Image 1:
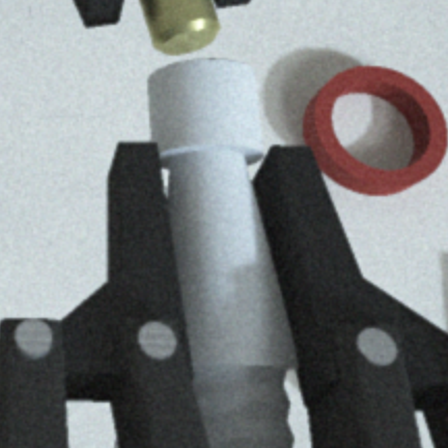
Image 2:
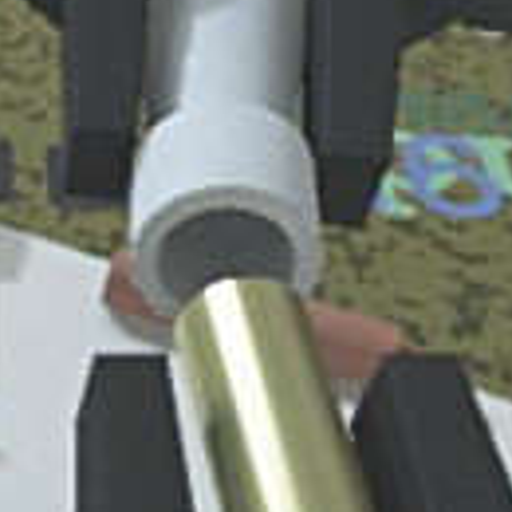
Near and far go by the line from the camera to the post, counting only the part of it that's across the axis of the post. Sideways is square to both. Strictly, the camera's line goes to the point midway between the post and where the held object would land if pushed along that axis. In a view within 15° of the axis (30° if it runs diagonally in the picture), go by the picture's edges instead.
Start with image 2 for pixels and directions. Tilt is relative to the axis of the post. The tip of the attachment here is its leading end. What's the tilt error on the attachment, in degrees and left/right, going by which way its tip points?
8° left
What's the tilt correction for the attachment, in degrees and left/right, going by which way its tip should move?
8° right
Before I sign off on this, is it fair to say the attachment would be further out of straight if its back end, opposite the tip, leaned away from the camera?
Yes
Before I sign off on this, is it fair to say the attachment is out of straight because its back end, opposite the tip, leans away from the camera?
Yes
